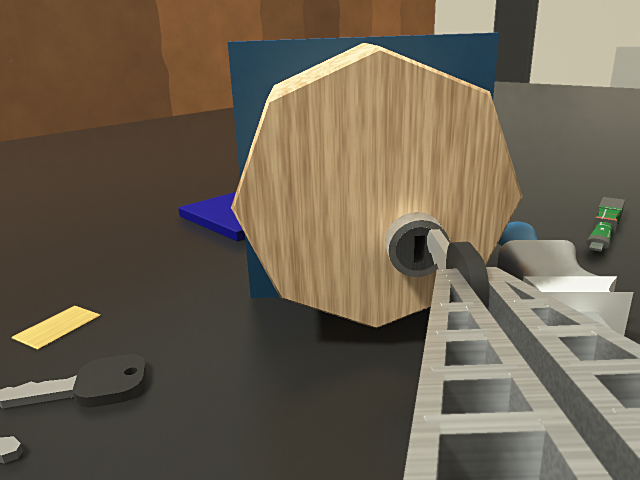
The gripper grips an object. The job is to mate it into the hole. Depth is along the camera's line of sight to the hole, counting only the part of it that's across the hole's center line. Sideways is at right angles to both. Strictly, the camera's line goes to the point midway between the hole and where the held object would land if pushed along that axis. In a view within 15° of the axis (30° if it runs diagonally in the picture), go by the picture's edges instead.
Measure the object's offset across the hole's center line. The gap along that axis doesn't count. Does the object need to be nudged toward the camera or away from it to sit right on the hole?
Away from it
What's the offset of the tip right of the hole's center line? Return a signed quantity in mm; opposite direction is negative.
+4
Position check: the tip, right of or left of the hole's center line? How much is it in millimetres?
4 mm right
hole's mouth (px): (419, 249)
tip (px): (431, 239)
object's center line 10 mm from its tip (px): (440, 253)
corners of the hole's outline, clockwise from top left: (414, 235), (425, 235), (423, 262), (413, 262)
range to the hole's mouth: 16.2 cm
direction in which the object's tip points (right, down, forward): [-0.02, -0.35, 0.94]
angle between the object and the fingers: 3°
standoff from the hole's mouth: 9 mm
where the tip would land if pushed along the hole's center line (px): (425, 228)
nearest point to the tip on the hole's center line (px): (425, 261)
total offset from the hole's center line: 7 mm
